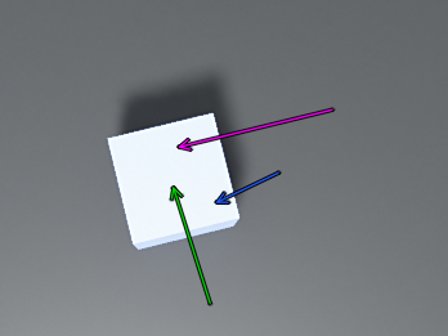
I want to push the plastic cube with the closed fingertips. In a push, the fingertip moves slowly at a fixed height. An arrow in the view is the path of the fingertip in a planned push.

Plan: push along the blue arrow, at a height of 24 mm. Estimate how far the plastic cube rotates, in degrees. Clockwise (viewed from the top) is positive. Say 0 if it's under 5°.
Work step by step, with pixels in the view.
The push goes from [278, 172] to [217, 202].
In the view, it goes mostly left.
The center of mass is at [173, 184].
The push's line passes below the center of mass.
Pushing left, below the center of mass, turns it clockwise.
Answer: 23
